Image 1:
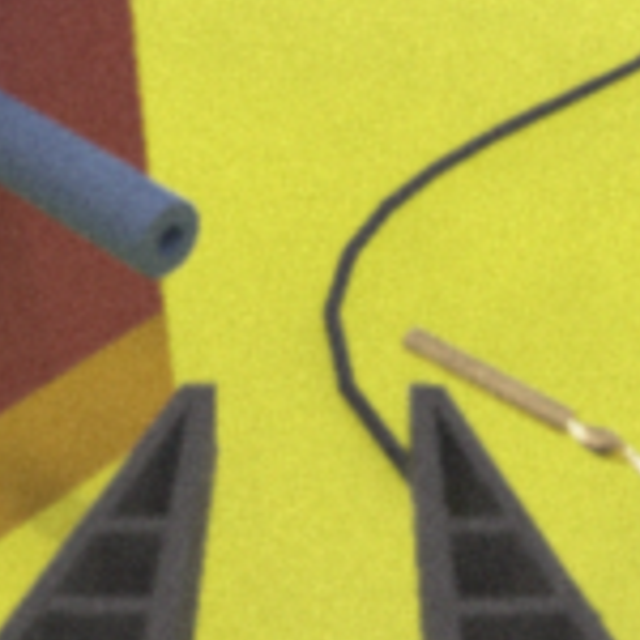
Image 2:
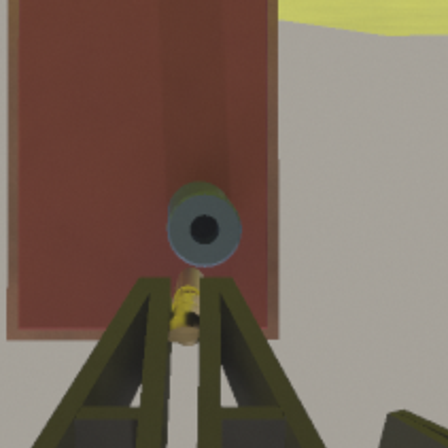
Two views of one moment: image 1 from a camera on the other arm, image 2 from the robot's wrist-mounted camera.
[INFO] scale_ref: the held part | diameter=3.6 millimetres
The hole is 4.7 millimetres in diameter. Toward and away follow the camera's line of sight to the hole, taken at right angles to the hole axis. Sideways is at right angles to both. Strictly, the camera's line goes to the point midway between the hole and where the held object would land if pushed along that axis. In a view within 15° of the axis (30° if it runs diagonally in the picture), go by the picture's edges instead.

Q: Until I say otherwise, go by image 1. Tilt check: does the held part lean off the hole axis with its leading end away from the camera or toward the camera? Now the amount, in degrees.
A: toward, 1°
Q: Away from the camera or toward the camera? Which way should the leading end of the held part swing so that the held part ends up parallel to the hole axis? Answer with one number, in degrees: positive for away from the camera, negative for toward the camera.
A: 1
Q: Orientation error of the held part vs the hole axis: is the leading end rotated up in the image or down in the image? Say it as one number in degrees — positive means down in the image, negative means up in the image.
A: 1
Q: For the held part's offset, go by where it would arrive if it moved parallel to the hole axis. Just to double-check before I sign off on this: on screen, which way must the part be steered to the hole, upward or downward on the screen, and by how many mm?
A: Downward, 4.7 mm
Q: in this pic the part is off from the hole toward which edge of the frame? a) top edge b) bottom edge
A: a
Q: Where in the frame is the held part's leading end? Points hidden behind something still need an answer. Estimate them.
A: (409, 338)
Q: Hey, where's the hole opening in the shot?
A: (170, 240)
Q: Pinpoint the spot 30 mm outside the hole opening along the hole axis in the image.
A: (330, 336)
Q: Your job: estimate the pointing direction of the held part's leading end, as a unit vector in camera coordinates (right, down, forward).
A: [-0.74, -0.37, 0.56]
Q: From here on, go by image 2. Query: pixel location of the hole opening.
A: (204, 229)
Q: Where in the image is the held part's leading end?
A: (190, 280)
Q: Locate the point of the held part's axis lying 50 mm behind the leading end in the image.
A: (184, 329)
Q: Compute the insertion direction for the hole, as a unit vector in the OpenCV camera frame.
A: [-0.03, 0.03, 1.00]
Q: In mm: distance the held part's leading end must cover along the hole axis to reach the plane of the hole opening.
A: 40.7 mm
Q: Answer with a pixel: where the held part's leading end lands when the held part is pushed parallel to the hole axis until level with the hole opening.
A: (187, 255)
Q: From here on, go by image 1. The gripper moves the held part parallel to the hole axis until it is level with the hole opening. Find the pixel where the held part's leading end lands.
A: (182, 207)
